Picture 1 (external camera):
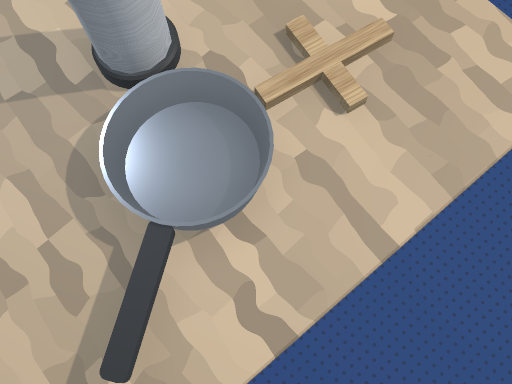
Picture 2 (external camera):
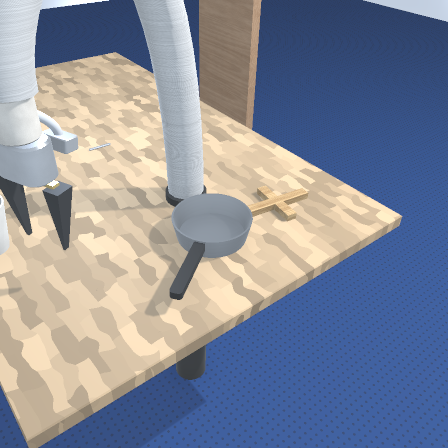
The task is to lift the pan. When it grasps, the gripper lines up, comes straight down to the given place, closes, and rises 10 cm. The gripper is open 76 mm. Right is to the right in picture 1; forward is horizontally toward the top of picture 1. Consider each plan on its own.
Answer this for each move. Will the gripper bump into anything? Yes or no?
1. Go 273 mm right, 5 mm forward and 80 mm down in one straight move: Yes
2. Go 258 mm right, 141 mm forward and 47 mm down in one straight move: Yes
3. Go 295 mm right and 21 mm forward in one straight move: No
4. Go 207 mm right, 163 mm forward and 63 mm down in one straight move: Yes
